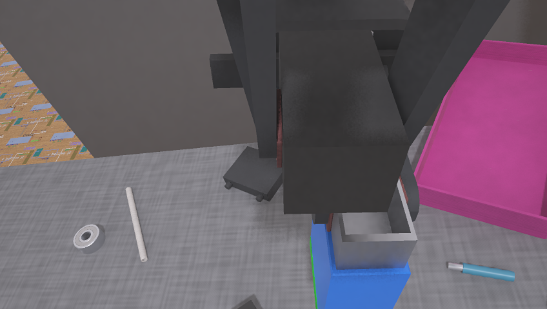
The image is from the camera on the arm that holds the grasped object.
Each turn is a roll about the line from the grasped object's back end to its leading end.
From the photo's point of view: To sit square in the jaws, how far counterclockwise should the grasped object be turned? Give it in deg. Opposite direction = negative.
0
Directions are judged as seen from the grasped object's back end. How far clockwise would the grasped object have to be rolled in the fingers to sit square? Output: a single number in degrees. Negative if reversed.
0
